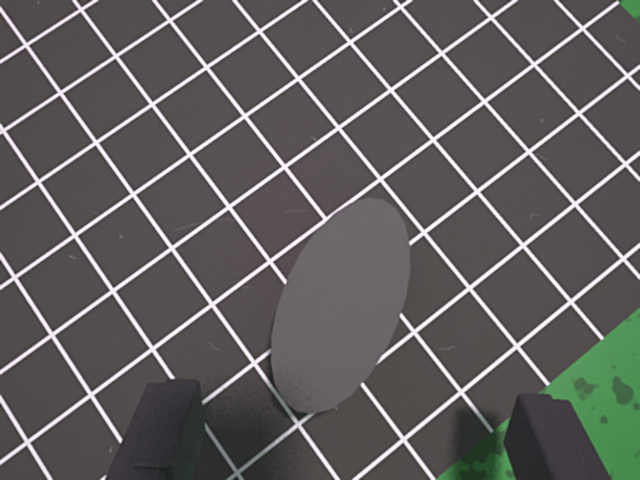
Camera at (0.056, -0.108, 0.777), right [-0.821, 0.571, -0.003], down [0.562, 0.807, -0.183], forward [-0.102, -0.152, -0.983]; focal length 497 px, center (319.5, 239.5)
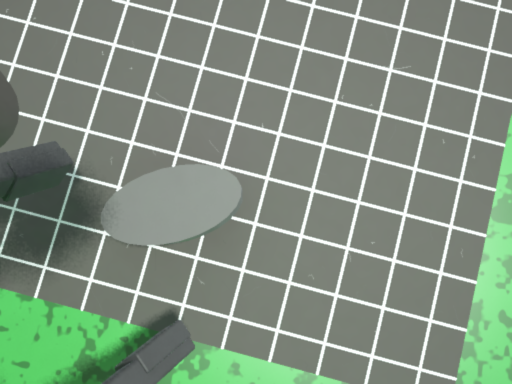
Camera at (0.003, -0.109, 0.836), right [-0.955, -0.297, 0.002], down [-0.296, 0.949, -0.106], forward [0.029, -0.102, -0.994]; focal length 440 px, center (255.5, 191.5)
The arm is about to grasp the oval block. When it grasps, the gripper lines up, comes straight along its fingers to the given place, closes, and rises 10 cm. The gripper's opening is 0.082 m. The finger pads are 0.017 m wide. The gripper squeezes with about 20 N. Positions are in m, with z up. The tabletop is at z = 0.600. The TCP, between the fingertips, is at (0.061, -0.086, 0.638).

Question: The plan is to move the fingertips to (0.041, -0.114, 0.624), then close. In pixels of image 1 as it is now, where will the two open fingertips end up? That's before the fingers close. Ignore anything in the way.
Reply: (219, 282) and (485, 293)

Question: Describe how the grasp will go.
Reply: It's held firmly, and lifts cleanly.

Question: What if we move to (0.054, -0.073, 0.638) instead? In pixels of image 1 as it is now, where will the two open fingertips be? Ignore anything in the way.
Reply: (251, 432) and (560, 445)
